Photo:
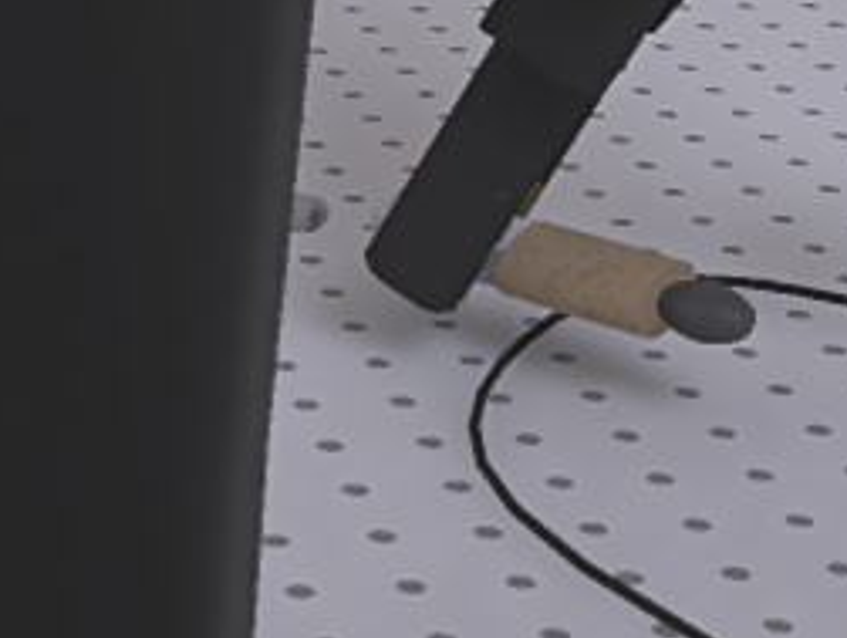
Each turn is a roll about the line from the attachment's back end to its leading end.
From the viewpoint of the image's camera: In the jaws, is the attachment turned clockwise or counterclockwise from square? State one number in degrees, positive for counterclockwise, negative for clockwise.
14.6

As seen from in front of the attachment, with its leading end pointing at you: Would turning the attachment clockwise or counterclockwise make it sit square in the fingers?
counterclockwise

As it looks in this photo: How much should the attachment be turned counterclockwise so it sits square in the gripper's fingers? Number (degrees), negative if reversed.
-14.6
